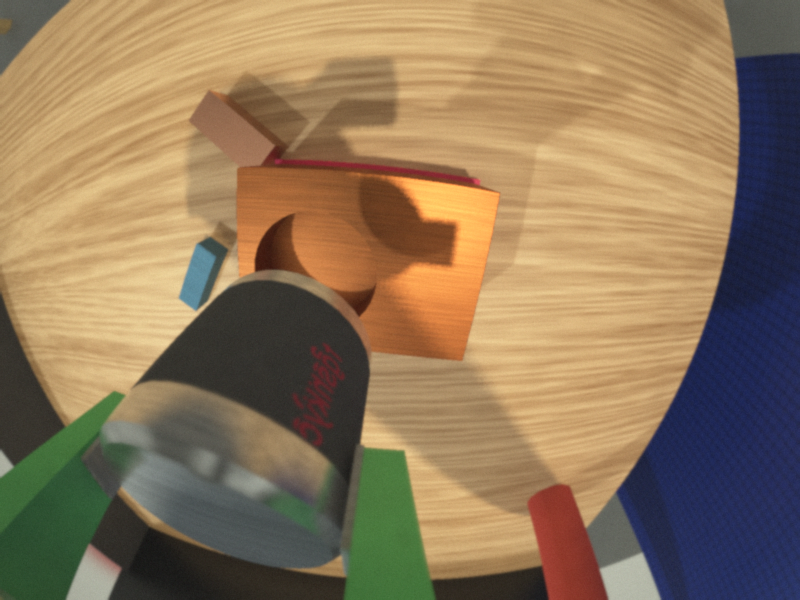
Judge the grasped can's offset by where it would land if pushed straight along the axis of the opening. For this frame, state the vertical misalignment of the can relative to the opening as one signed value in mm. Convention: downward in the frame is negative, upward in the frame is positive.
-1.0 mm
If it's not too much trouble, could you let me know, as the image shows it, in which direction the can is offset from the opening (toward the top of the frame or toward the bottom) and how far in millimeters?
Toward the bottom of the frame, 1.0 mm
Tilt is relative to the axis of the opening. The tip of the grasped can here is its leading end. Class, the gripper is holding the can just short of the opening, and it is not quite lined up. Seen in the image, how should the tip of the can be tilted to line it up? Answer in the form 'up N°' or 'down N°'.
down 3°
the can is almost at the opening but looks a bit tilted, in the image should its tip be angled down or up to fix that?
its tip should be angled down.
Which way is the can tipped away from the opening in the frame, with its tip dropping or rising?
rising
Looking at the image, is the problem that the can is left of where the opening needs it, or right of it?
It's right of it.
